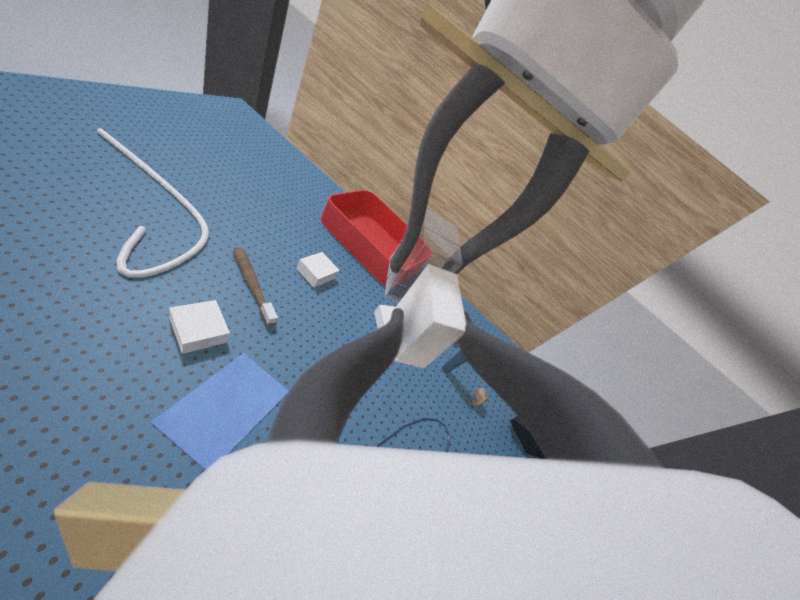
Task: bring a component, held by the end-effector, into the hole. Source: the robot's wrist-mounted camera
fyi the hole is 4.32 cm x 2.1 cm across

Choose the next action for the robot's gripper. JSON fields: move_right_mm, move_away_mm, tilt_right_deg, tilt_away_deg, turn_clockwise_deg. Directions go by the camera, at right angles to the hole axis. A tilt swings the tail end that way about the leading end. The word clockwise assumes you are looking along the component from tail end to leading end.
{"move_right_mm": -2.0, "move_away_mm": 6.8, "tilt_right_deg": -3, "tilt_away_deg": -6, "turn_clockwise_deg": 3}
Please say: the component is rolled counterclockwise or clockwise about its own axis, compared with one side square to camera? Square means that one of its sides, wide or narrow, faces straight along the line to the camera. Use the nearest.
Clockwise
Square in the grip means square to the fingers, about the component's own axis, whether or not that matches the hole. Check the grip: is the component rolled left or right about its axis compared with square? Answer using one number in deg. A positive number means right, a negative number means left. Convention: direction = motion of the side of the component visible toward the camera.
+25
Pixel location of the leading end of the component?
(424, 291)
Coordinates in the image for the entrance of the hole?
(421, 281)
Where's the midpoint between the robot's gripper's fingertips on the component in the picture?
(429, 322)
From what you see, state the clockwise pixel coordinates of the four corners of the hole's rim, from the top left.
(425, 250), (454, 265), (417, 308), (391, 296)
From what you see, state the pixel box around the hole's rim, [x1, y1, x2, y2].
[391, 250, 454, 308]
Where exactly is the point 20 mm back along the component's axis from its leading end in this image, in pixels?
(426, 319)
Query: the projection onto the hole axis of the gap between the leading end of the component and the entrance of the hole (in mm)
17.6
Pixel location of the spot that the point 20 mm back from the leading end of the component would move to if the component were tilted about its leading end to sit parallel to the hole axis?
(424, 316)
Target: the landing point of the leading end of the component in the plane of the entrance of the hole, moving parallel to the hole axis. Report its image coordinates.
(424, 273)
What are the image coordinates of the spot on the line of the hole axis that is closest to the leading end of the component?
(420, 300)
